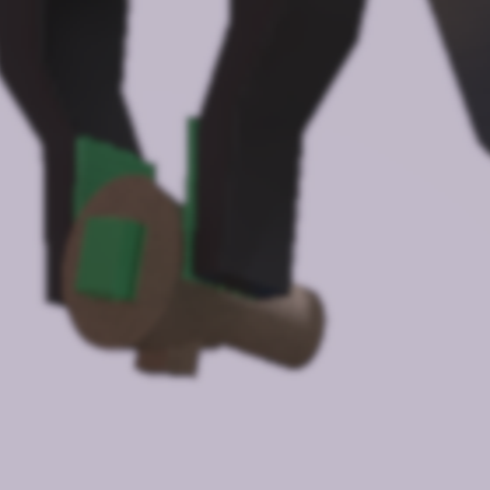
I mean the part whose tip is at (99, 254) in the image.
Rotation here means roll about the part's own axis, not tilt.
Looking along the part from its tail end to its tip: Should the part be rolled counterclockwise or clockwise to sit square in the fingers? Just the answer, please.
Clockwise
